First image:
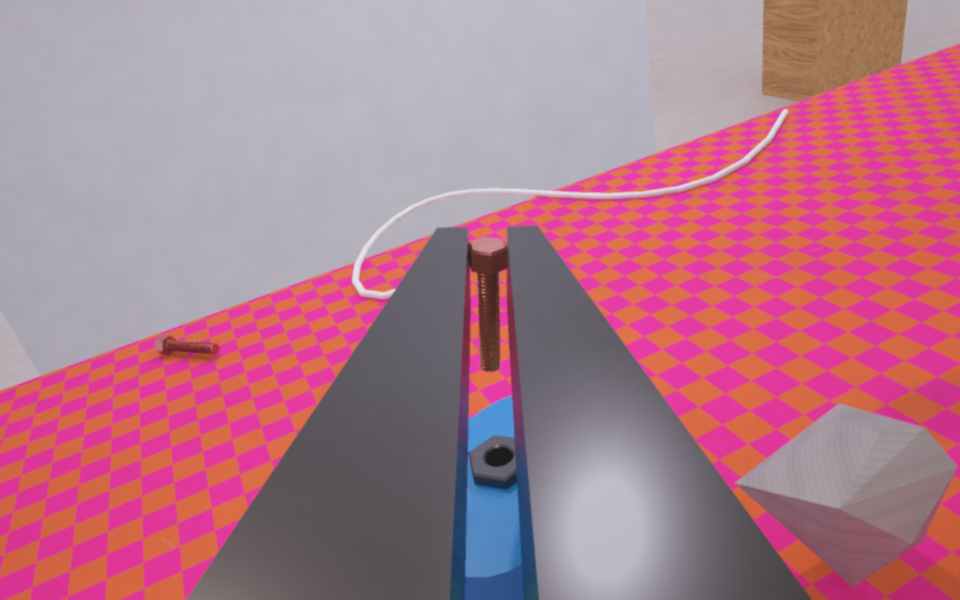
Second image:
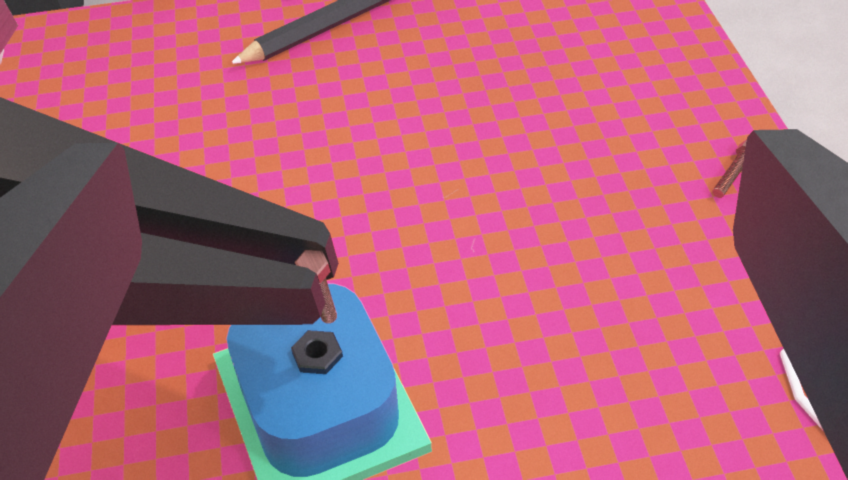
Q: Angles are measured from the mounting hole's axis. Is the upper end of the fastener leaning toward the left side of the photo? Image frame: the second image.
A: Yes
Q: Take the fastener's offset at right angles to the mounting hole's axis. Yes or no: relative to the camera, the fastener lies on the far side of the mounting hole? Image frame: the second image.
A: No
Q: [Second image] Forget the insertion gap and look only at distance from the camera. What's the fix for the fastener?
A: Move it away from the camera.
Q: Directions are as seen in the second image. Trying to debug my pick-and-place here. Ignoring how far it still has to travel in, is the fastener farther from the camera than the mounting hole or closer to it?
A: Closer
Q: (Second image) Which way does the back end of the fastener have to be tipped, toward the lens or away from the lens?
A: Away from the lens
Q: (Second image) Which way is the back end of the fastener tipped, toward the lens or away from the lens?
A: Toward the lens
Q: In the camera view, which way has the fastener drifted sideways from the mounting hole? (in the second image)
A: To the right
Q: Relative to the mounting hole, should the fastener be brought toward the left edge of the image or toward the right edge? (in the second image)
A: It should be brought toward the left edge.
